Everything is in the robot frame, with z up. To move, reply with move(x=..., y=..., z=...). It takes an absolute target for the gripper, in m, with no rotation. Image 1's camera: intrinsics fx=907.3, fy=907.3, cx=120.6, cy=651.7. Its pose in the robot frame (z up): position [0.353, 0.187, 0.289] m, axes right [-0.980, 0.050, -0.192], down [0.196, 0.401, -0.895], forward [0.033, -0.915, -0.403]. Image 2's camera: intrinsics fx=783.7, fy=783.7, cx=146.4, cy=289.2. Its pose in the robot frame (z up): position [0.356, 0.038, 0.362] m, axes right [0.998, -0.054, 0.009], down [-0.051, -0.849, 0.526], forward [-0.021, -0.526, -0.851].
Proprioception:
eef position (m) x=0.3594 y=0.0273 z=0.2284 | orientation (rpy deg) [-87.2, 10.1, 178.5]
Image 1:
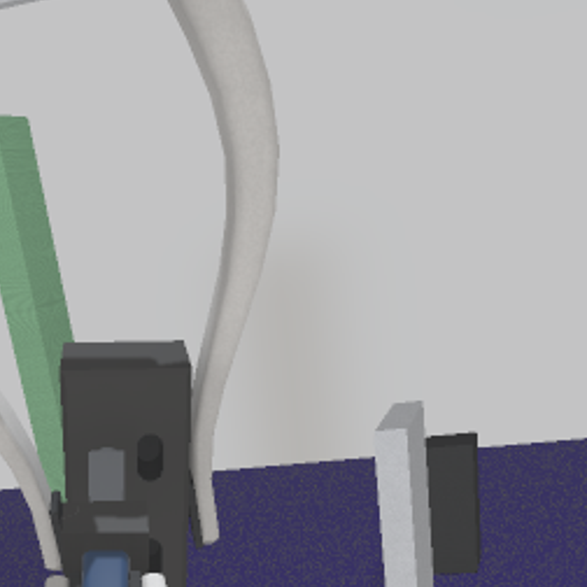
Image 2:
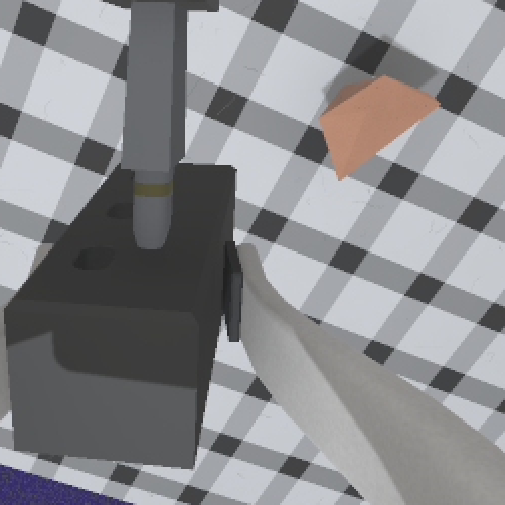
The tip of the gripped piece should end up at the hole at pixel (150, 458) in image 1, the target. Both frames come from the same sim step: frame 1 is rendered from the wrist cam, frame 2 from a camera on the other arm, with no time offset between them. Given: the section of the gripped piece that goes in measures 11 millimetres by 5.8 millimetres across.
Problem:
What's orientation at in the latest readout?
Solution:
[-87.2, 10.1, 178.5]
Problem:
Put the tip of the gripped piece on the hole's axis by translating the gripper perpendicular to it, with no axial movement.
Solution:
move(x=0.3496, y=0.0276, z=0.2261)
